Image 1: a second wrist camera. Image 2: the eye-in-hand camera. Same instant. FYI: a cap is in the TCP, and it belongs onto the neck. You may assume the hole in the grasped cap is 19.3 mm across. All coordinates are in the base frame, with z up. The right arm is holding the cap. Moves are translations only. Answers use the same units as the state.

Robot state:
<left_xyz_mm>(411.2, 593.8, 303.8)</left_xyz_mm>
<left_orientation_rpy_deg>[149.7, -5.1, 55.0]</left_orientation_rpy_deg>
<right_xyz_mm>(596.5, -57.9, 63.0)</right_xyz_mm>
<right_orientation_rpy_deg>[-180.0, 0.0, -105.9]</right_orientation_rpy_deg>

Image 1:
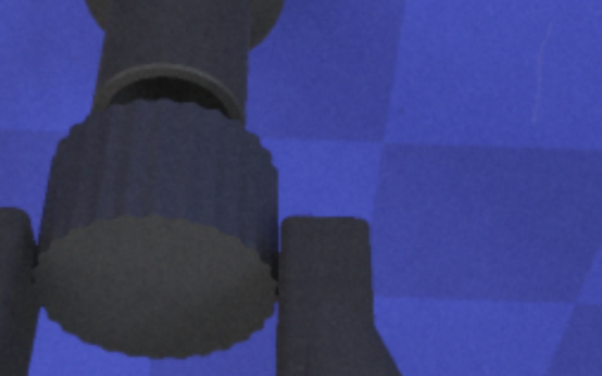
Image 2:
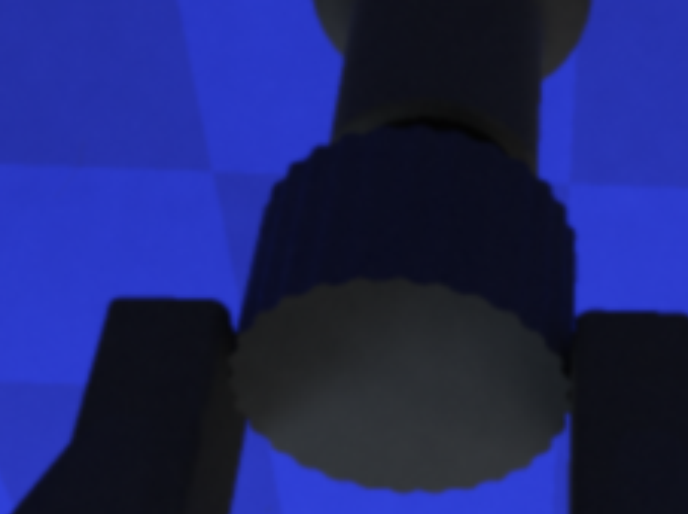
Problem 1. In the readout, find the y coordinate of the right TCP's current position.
-57.9

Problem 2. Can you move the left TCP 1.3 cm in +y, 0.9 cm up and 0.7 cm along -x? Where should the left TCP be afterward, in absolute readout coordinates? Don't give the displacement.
(404.2, 606.8, 312.8)
